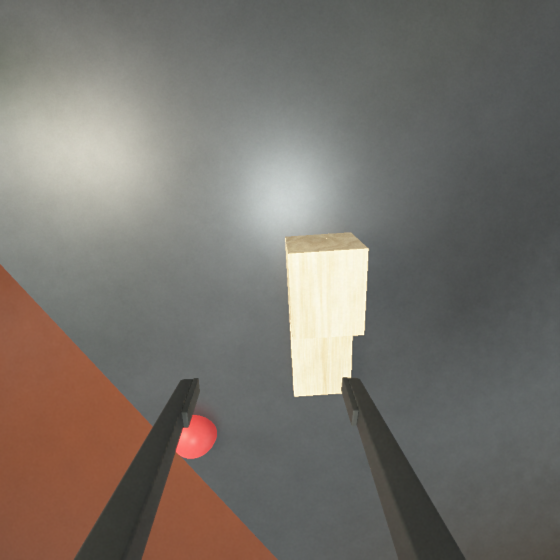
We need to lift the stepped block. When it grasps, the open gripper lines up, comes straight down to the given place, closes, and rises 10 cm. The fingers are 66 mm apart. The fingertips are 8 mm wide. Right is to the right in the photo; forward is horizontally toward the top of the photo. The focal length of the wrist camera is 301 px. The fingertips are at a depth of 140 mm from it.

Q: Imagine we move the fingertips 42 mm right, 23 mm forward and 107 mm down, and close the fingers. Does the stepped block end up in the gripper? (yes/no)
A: yes

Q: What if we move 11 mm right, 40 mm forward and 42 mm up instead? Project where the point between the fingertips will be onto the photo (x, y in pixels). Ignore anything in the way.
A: (307, 374)

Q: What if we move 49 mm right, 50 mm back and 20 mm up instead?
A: (376, 497)

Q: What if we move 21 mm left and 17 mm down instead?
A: (231, 361)

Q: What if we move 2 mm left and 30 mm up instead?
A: (265, 440)
